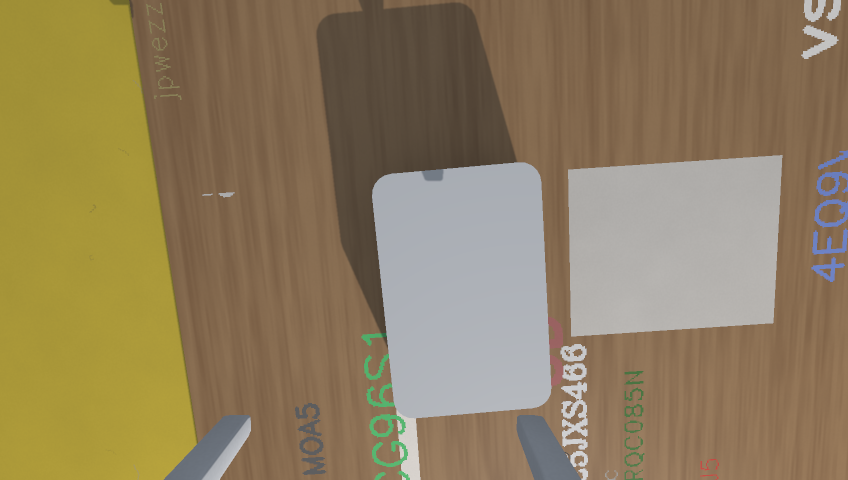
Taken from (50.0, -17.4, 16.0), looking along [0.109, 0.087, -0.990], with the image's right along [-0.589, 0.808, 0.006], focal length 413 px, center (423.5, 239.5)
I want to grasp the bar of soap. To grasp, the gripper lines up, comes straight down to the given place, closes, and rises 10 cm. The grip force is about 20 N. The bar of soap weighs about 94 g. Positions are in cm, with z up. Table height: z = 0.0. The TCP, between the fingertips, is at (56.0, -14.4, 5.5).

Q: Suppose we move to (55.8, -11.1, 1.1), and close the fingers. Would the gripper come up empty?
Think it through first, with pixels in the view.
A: Open fingertips: (371, 399) and (560, 399)
Their height above the table: 1.1 cm
Way in: clear.
The fingers overlap it by 1.4 cm from their tips.
They only catch its edge, so the first finger pushes it aside.
Answer: Yes.

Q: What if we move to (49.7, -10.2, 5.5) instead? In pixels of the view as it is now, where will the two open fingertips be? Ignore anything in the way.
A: (513, 332) and (785, 333)

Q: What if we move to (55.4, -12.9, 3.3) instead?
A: (326, 397) and (547, 397)

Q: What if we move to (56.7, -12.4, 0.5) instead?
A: (334, 392) and (516, 392)
